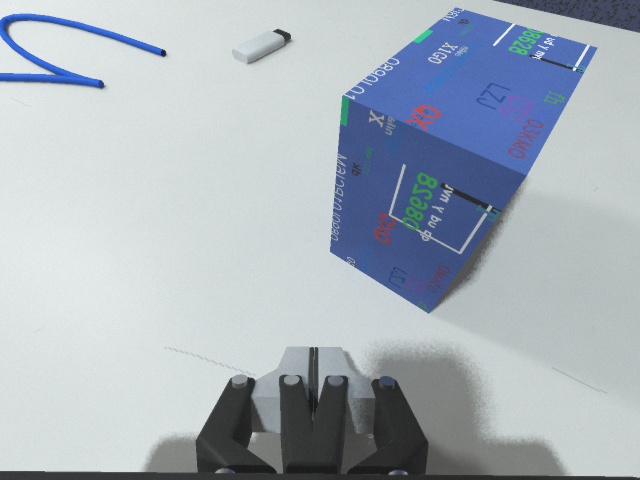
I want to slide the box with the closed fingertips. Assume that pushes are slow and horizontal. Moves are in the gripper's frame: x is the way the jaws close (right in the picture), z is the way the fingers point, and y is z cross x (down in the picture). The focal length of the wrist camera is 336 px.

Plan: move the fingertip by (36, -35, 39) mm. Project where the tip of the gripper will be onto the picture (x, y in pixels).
(394, 245)

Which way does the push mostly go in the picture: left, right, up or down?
up

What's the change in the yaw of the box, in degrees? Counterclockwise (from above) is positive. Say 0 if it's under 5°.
0

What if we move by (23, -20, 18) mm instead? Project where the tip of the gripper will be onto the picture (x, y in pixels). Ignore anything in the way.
(370, 293)
